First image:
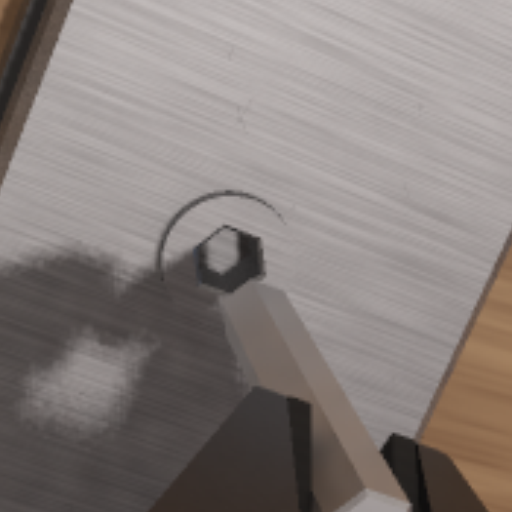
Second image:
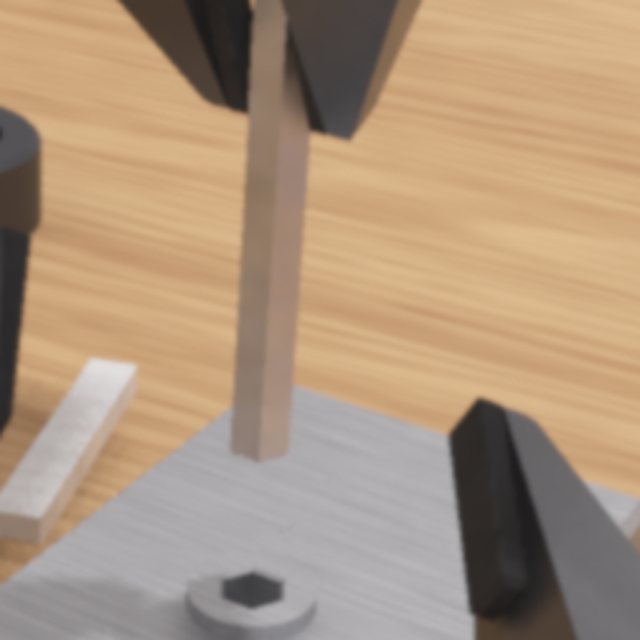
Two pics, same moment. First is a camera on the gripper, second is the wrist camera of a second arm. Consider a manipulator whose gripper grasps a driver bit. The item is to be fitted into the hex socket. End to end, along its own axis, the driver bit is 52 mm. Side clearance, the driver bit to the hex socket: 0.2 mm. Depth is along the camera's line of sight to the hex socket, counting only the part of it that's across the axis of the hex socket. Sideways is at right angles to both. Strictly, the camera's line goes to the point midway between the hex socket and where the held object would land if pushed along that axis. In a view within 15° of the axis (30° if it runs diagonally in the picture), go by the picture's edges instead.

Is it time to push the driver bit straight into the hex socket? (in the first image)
Yes. It's lined up and straight, so push it straight in.
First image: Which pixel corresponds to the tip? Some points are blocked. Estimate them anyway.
[254, 312]
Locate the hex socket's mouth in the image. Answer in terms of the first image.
[229, 262]
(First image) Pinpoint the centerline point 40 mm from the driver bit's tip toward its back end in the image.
[337, 470]
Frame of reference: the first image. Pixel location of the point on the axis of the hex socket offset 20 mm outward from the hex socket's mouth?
[258, 320]
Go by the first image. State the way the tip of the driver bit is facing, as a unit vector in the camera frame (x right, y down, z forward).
[-0.21, -0.35, 0.91]
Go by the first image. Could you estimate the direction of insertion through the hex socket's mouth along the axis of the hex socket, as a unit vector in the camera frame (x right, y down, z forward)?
[-0.20, -0.35, 0.91]
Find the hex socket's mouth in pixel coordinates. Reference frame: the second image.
[251, 587]
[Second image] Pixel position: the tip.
[259, 447]
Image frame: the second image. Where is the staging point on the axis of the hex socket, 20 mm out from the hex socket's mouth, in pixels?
[260, 427]
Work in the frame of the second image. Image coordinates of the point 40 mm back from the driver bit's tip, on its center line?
[281, 85]
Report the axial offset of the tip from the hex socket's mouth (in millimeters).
17.6 mm
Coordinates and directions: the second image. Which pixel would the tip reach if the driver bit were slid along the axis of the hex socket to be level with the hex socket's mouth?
[251, 587]
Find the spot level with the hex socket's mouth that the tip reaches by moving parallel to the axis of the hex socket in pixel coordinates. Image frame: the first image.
[229, 262]
